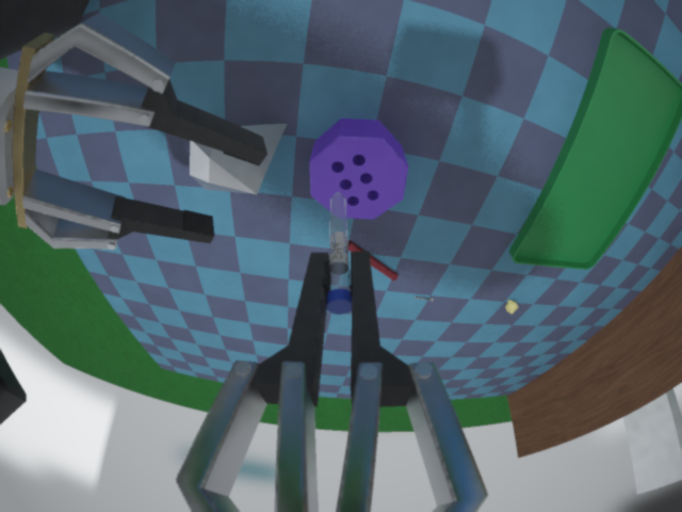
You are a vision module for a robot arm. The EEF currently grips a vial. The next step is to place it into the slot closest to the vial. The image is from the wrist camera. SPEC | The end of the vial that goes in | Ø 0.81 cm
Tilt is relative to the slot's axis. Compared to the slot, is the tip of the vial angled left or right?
Left.
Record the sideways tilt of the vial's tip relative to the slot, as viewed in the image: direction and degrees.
Left, 3°
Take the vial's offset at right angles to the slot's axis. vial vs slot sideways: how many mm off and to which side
1.3 mm, right
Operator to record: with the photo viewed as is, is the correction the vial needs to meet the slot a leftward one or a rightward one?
Leftward
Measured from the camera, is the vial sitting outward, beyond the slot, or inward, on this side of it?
Inward
